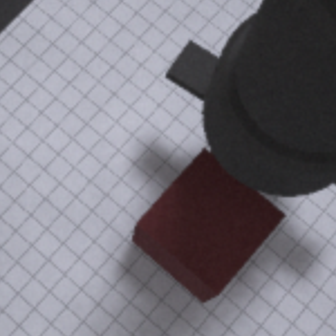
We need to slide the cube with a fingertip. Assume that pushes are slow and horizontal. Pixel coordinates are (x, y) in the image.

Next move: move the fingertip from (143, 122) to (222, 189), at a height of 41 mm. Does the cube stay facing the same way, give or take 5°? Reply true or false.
false
